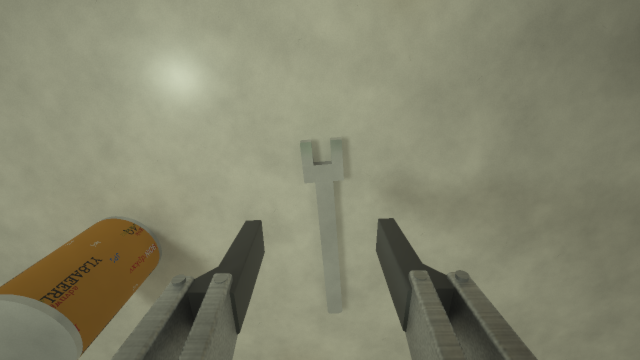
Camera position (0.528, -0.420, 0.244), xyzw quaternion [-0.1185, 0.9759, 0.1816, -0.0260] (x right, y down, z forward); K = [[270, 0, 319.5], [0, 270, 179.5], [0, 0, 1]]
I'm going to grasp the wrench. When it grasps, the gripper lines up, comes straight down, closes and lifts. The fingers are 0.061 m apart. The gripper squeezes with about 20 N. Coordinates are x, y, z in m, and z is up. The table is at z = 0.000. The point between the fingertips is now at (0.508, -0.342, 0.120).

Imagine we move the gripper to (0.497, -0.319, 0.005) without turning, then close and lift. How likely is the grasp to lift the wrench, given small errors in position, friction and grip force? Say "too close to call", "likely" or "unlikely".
likely

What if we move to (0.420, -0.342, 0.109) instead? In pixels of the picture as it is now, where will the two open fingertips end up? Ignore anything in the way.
(411, 256) and (512, 255)

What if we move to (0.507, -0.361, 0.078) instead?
(281, 177) and (374, 175)
